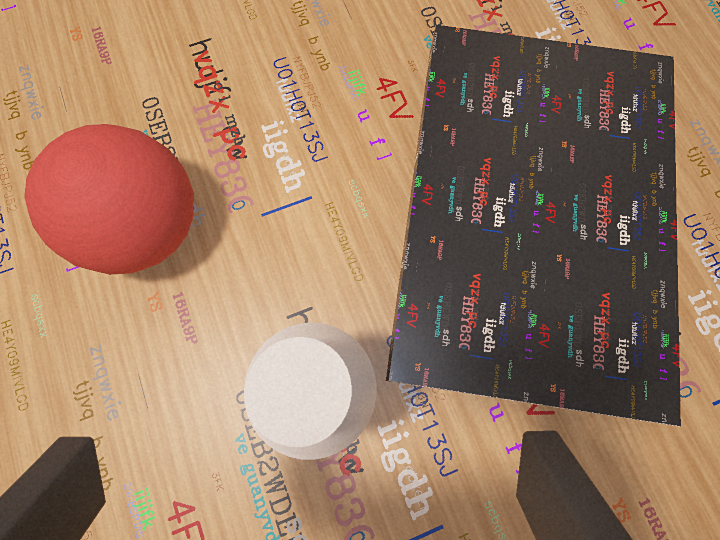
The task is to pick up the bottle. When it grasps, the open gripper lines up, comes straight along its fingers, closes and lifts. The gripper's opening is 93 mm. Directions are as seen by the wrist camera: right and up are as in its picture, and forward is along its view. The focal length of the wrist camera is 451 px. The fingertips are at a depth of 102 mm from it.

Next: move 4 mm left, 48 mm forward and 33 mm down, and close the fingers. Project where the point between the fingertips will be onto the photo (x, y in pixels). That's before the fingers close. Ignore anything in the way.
(315, 501)

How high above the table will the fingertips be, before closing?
68 mm

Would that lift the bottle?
No.

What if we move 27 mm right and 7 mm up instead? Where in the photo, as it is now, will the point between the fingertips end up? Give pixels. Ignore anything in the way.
(429, 434)
